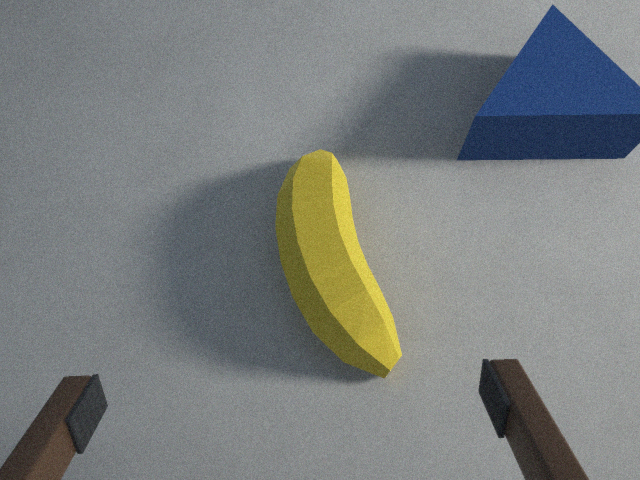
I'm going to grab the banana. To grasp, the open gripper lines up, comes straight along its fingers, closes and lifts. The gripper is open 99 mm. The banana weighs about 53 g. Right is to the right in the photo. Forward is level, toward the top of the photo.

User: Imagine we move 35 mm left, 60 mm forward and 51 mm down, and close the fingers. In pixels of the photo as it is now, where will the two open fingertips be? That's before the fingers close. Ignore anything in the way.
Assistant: (102, 254) and (339, 244)

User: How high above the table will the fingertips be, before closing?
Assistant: 14 mm

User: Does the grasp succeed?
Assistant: No
